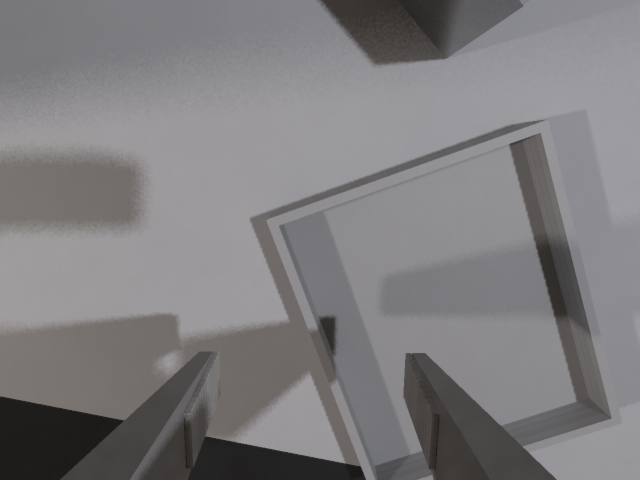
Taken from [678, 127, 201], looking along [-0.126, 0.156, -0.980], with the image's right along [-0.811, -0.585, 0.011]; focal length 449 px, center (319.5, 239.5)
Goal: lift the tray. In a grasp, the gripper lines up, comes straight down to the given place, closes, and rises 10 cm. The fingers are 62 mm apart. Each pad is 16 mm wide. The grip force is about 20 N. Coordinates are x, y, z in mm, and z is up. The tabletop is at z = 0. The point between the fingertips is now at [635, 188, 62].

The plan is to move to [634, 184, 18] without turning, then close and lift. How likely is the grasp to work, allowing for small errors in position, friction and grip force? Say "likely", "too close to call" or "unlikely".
too close to call

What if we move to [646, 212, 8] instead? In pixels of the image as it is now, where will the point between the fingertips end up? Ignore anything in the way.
[262, 342]

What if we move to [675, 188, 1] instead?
[242, 262]
